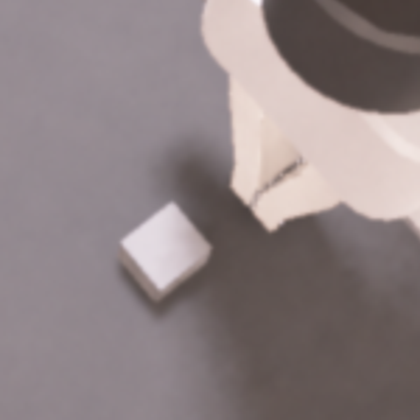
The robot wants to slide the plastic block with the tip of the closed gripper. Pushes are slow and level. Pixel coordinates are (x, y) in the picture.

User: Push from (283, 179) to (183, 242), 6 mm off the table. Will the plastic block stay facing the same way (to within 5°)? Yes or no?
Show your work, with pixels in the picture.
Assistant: In the picture, it goes mostly left.
The center of mass is at (163, 252).
The push's line passes through the center of mass.
Pushing left, through the center of mass, slides it with almost no turn.
Answer: Yes
